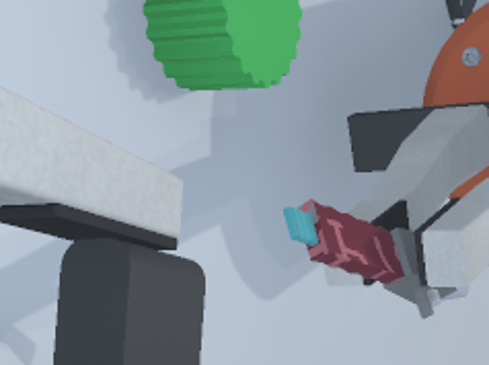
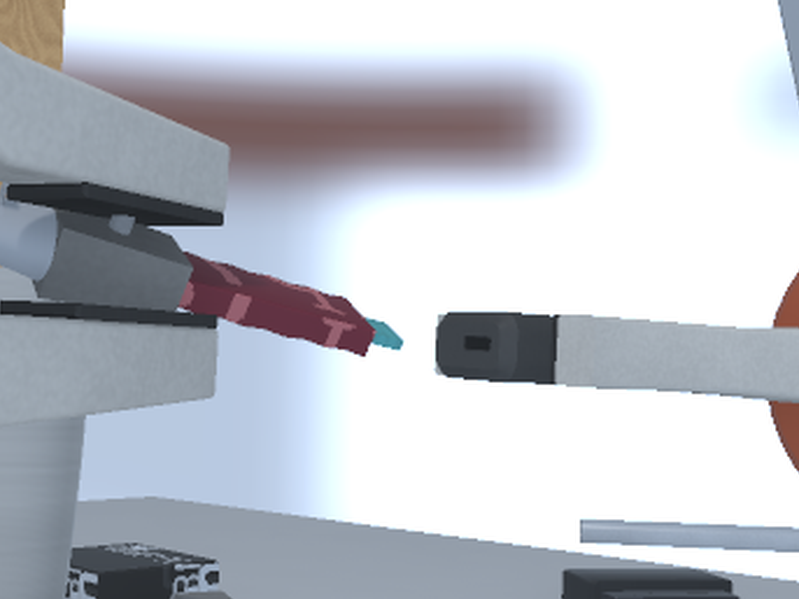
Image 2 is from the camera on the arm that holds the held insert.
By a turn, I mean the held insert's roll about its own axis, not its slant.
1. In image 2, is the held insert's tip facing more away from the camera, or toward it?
Away

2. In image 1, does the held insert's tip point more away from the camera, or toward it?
Toward

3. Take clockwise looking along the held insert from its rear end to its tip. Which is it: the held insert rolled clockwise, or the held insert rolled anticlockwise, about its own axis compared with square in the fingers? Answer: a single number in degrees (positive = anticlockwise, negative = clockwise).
-25
